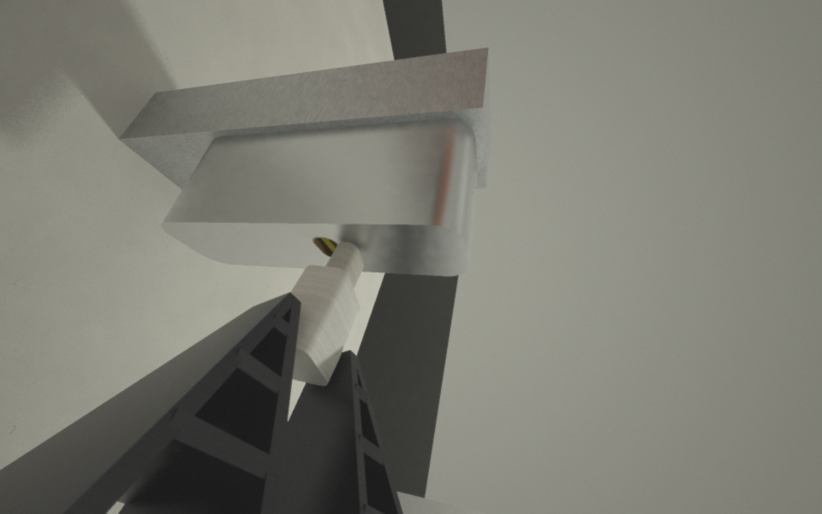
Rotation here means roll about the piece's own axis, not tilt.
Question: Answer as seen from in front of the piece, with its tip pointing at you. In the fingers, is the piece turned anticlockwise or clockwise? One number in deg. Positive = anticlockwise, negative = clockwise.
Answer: 21
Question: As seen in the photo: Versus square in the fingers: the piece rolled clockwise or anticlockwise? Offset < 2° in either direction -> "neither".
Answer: Clockwise
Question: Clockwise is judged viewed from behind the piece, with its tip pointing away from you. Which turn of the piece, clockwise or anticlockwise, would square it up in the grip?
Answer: Anticlockwise
